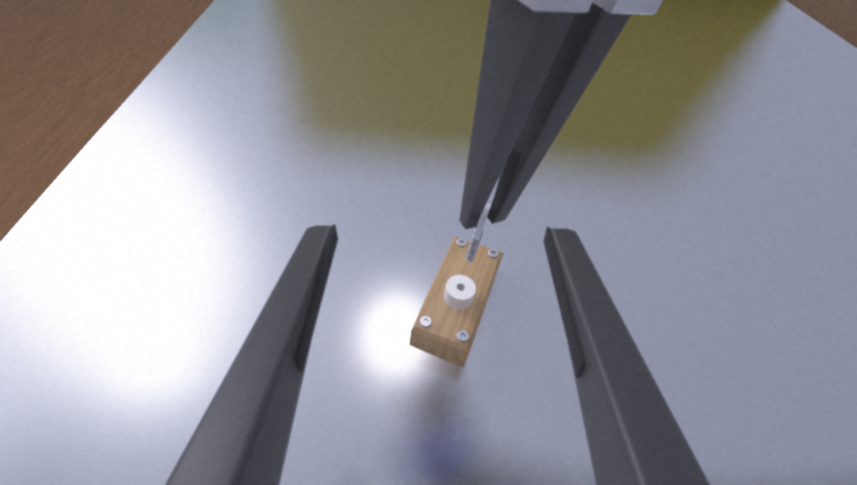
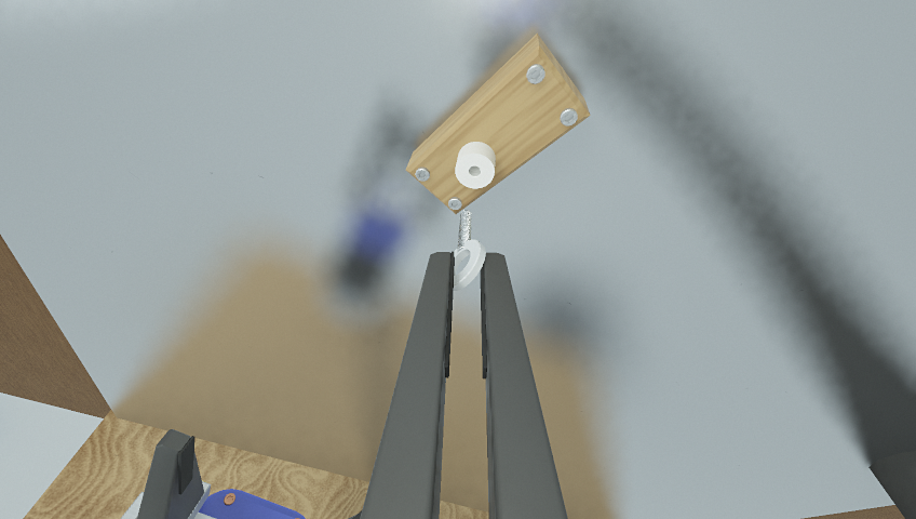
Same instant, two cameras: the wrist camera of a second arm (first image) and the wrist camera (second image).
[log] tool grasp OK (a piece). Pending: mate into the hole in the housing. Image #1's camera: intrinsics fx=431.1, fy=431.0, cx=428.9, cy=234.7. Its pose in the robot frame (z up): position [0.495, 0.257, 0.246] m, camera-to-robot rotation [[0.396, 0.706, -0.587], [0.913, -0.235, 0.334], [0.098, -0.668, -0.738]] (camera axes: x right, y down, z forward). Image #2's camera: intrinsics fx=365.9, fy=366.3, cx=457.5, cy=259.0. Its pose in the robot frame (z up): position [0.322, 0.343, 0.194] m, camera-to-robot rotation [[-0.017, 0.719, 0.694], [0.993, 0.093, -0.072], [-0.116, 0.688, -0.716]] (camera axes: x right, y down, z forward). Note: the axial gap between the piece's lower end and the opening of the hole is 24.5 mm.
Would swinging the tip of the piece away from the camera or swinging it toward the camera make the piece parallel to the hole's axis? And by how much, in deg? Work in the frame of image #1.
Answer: away, 3°
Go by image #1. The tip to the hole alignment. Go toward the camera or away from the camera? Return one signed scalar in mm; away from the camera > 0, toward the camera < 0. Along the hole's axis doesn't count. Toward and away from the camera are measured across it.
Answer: 1.8
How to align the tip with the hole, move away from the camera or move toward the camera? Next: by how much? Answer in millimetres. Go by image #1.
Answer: away, 1.8 mm
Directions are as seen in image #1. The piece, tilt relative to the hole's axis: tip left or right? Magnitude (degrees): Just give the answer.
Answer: left, 2°
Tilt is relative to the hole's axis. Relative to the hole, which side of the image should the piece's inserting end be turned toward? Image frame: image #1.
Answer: Right
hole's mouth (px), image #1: (461, 286)
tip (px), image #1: (469, 258)
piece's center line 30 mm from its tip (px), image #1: (485, 210)
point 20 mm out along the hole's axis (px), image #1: (467, 261)
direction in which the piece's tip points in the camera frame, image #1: [-0.15, 0.69, 0.71]
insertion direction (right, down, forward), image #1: [-0.10, 0.67, 0.74]
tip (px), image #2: (466, 214)
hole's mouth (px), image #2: (474, 171)
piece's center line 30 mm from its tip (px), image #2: (461, 280)
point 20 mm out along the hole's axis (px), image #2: (469, 202)
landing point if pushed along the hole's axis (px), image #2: (472, 175)
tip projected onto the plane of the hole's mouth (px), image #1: (461, 290)
